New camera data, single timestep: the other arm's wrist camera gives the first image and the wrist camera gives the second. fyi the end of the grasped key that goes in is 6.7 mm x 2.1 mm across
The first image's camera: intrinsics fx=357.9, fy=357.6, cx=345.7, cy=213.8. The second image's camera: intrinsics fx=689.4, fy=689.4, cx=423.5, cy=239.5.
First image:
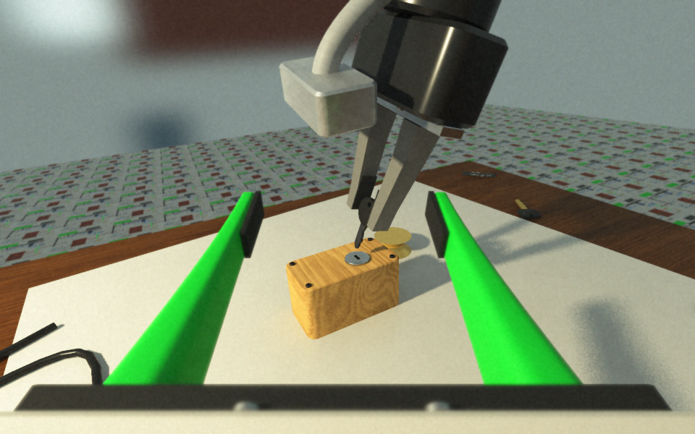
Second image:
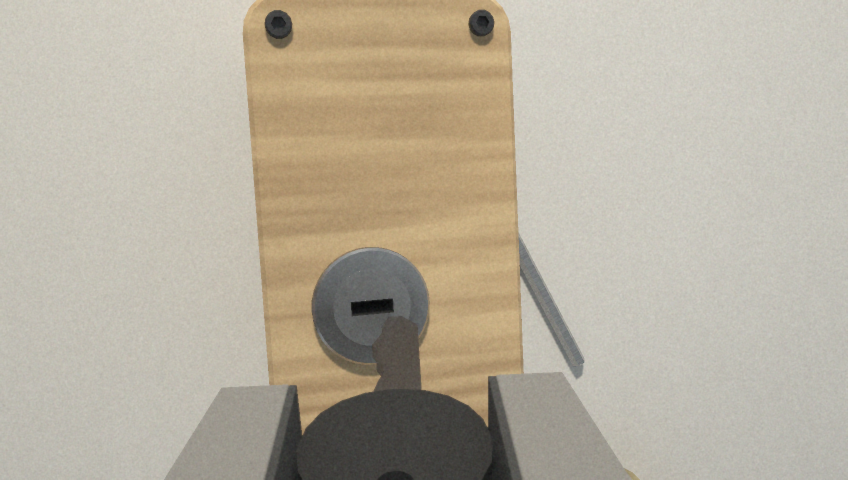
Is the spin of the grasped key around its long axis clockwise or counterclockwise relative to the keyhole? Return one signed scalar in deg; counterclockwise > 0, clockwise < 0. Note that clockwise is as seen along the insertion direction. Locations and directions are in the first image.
+0.7
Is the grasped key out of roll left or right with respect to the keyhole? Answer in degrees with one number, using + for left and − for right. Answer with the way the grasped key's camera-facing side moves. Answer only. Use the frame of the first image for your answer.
-0.7
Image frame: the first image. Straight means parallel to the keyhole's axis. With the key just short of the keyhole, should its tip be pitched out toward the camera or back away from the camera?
Out toward the camera
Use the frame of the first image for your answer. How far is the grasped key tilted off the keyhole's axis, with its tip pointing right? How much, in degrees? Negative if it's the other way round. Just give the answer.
-18.7
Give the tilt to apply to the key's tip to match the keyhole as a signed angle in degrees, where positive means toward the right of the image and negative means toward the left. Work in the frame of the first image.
+18.7°
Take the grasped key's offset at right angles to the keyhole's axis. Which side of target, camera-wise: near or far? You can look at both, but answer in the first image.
Far.
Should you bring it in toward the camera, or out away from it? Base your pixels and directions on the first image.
In toward the camera
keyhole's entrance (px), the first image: [357, 257]
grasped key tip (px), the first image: [356, 247]
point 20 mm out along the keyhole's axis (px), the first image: [355, 234]
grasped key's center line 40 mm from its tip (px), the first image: [371, 201]
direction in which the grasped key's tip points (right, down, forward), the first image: [-0.26, 0.86, 0.43]
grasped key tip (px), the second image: [395, 322]
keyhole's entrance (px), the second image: [372, 307]
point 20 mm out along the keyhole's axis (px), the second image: [393, 334]
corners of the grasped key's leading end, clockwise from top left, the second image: [388, 316], [401, 316], [402, 328], [389, 328]
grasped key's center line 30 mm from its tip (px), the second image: [395, 447]
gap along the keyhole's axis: 6.8 mm
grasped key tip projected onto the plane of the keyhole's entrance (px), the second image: [388, 313]
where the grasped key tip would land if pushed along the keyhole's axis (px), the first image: [357, 255]
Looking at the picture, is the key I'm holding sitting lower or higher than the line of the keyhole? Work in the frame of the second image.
lower
